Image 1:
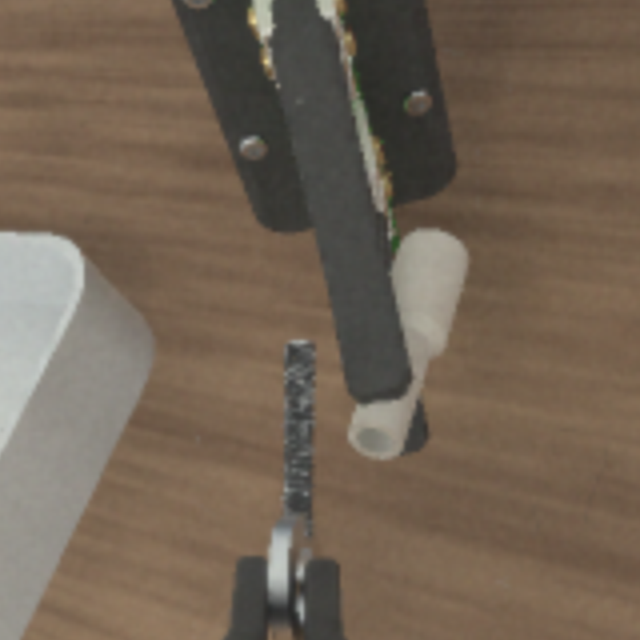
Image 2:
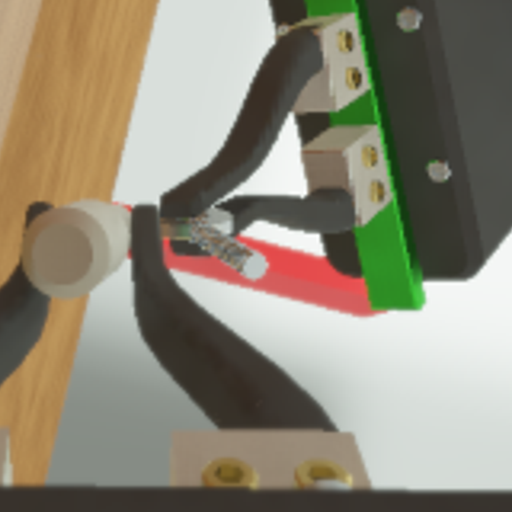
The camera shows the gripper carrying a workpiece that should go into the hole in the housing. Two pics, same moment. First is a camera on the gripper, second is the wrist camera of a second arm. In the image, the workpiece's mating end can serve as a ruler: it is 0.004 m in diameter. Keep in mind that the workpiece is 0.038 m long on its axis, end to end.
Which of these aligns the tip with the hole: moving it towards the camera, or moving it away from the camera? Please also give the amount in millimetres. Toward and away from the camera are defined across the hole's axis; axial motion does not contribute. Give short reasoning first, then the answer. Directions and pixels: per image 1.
Tip at (300, 344), hole at (375, 440)
Gap along the axis ≈ 3.4 mm
Pushed straight in, it lands at (308, 324)
Its miss has a component of 87.7 px towards the camera
Scale that way ≈ 5.1 px/mm
Offset = 87.7 / 5.1 = 17.2 mm
=> 17.2 mm away

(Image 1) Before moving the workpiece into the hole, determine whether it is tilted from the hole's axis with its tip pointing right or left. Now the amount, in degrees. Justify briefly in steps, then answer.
Tip at (300, 344)
30 mm back along its center line: (297, 594)
If it were straight, that would be at (223, 545)
The difference has a component of 84.5 px right
At about 9.12 px/mm, that's 84.5 / 9.12 = 9.3 mm
Its rear end leans asin(9.3 / 30) = 18° that way, so its tip points left
=> 18° left

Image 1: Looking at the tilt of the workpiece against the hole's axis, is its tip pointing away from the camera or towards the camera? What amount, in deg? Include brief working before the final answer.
If it were straight, the workpiece would be seen about 49° from end-on
It's seen about 71° from end-on
Its rear end leans 71 - 49 = 22° away from the camera, so its tip points towards the camera
=> 22° towards
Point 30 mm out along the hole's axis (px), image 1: (313, 632)
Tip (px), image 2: (255, 266)
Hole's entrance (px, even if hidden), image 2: (111, 228)
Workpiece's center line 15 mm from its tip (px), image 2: (214, 241)
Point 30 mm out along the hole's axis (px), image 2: (136, 215)
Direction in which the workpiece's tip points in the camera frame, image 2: [0.29, 0.09, -0.95]
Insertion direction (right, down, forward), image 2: [-0.16, -0.07, -0.98]
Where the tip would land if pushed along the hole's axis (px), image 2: (254, 269)

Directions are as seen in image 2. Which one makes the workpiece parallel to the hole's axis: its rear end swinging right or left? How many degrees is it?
26° right

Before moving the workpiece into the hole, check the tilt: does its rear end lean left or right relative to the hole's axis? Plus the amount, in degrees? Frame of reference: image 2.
26° left
